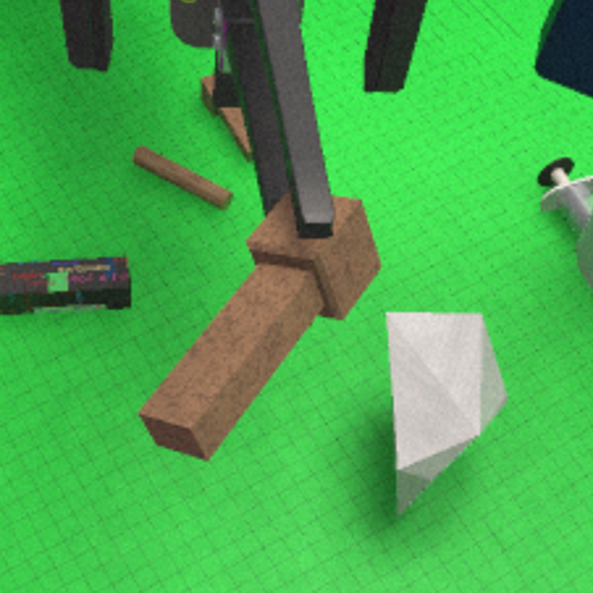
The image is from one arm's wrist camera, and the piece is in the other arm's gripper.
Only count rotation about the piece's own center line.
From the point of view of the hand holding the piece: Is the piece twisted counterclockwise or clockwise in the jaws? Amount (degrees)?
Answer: Clockwise, 24 deg
